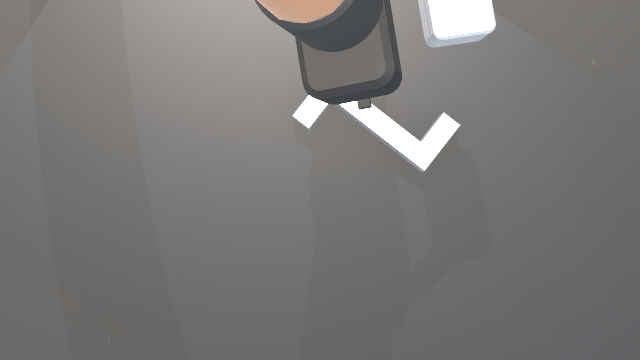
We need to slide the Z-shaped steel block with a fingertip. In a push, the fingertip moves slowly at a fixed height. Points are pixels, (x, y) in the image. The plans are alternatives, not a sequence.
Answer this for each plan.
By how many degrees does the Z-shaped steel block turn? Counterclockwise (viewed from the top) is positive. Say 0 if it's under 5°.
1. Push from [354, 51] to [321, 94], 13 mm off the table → 21
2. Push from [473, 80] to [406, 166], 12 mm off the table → -39
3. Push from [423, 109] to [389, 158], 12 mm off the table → -29
